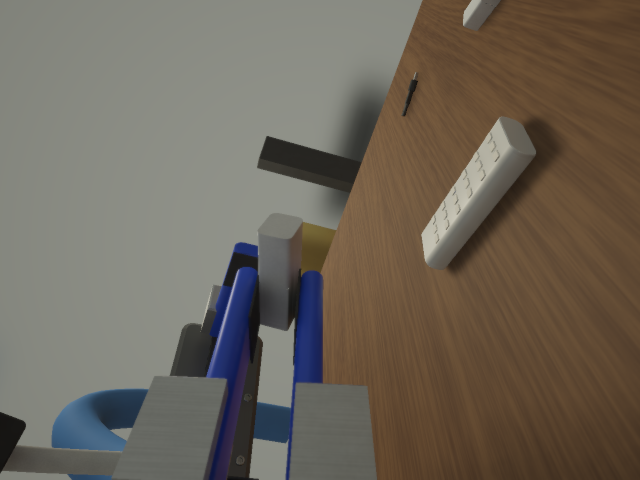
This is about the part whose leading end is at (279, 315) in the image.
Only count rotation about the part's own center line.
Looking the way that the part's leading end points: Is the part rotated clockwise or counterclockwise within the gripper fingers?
clockwise
